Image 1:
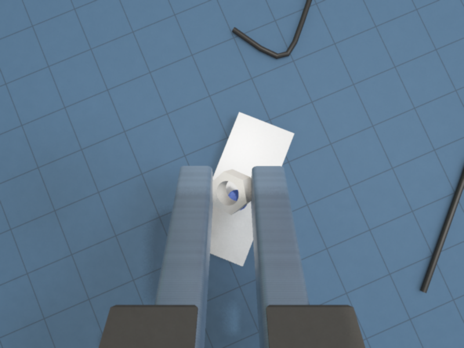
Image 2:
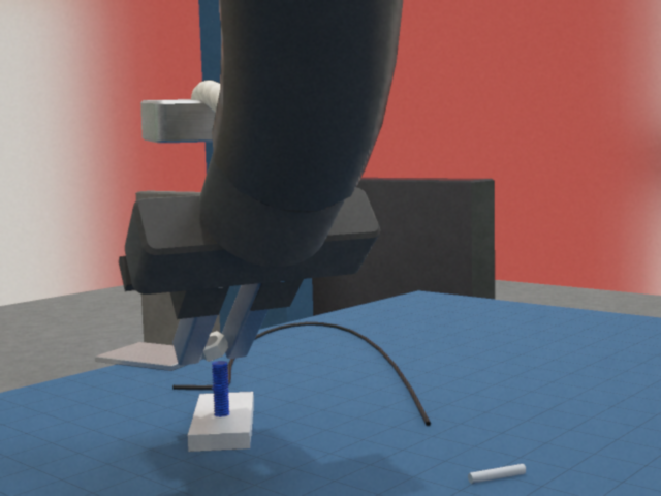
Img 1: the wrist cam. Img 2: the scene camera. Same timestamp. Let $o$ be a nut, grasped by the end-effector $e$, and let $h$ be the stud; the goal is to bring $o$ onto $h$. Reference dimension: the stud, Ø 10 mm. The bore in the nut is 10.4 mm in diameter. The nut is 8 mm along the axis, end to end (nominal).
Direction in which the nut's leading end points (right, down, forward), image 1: [0.45, -0.14, 0.88]
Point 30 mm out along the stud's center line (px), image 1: [239, 202]
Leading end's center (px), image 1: [236, 189]
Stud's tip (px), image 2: [219, 362]
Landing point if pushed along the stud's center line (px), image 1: [236, 189]
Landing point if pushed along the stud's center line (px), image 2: [216, 360]
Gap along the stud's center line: 6 mm
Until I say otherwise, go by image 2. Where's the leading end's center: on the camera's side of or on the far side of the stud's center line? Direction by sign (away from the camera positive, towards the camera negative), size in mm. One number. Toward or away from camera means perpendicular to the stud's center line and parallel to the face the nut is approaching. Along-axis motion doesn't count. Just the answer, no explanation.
4
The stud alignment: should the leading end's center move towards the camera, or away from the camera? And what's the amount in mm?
4 mm towards
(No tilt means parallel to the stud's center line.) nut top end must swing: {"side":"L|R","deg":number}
{"side":"R","deg":22}
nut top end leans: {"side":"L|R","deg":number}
{"side":"L","deg":22}
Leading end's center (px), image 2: [215, 351]
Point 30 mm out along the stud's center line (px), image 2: [217, 313]
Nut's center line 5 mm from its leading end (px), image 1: [231, 191]
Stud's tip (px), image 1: [237, 200]
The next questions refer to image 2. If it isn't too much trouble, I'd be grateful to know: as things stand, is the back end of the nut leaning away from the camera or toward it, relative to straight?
Toward
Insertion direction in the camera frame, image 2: [0.03, 0.99, 0.12]
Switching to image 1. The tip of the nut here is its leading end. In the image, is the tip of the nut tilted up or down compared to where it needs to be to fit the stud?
up
